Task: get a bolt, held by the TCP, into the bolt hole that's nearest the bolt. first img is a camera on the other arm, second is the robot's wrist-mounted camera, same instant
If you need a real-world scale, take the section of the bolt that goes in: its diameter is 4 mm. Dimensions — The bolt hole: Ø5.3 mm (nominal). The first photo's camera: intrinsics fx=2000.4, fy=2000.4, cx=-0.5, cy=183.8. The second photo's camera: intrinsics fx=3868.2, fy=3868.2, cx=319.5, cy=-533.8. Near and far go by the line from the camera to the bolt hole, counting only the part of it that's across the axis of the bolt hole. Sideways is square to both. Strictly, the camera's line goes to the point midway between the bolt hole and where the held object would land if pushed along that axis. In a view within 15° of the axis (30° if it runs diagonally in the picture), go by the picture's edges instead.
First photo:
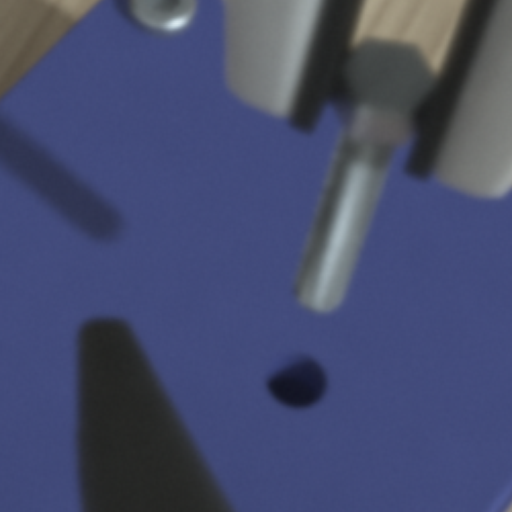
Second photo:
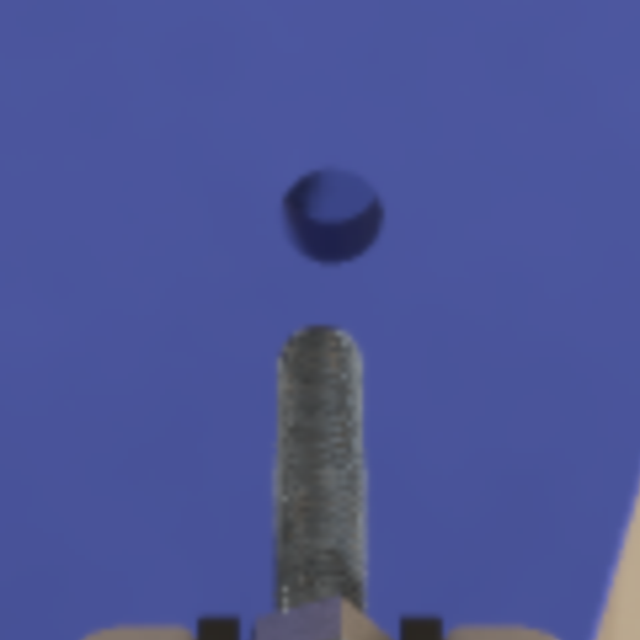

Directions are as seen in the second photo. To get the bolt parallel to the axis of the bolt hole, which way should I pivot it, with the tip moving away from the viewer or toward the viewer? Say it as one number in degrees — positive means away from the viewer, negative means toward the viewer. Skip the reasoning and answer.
0
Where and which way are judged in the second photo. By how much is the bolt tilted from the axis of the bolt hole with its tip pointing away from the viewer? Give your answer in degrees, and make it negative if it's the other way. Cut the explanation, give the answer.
0
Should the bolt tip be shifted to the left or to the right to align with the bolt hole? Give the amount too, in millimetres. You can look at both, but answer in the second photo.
right, 1 mm
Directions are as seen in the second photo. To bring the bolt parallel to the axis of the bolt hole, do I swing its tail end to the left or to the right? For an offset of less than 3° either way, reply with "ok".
ok
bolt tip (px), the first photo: (318, 291)
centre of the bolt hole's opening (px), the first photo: (296, 380)
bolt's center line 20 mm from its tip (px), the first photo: (362, 157)
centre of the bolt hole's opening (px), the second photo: (331, 216)
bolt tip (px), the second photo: (320, 360)
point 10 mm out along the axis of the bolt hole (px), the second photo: (332, 305)
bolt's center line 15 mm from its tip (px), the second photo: (320, 522)
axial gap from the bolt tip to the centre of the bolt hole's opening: 16 mm
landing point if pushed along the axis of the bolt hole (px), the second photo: (320, 215)
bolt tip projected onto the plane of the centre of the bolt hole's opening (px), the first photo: (290, 377)
